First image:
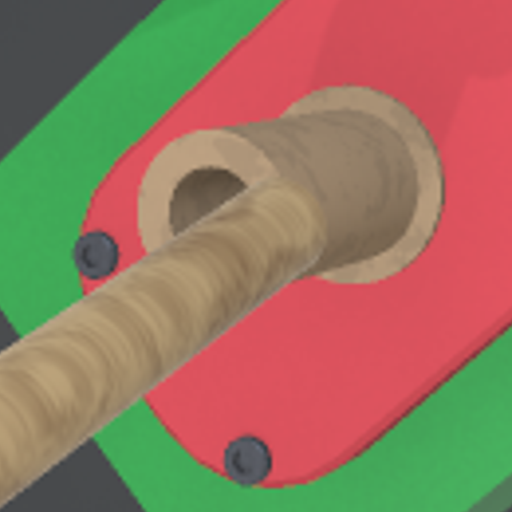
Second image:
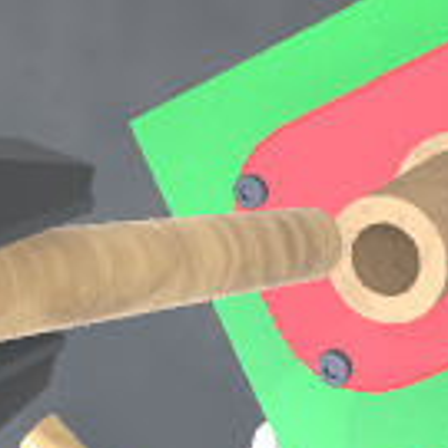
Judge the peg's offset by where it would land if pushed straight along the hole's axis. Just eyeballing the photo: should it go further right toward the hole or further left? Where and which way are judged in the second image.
It should go further right.
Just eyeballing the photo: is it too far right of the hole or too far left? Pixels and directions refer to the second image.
It's too far left.
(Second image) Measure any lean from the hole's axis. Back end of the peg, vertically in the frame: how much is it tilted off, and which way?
11°, up
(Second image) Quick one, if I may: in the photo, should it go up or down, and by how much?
Down, 2 mm
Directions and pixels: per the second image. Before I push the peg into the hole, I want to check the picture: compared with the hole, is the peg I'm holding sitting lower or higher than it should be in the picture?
higher
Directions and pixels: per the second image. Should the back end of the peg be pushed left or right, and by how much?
Left, 2°
